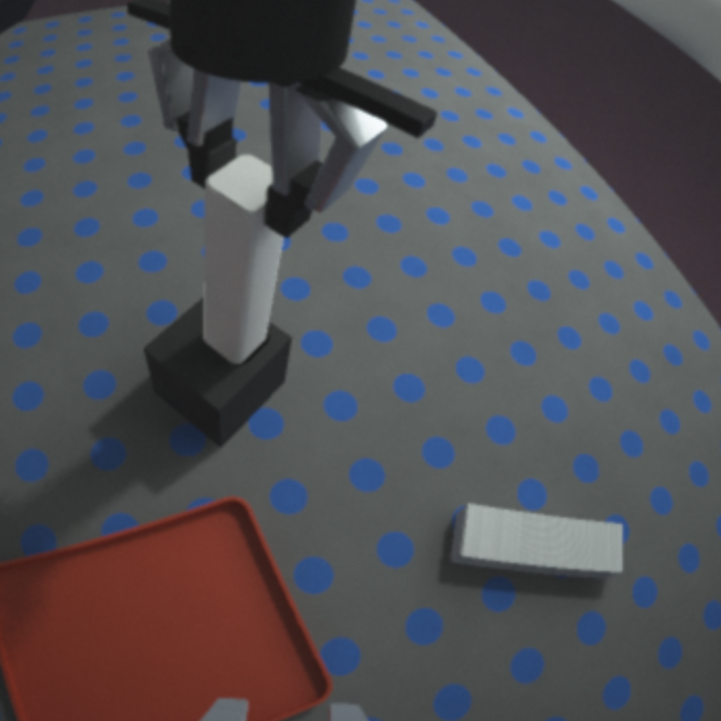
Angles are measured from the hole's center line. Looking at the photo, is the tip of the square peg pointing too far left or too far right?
It's pointing too far left.

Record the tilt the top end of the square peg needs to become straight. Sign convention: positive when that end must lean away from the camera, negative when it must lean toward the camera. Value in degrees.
3°

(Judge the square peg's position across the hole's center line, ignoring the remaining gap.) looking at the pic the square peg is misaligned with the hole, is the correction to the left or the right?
to the right

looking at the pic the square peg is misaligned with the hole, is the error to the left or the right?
to the left
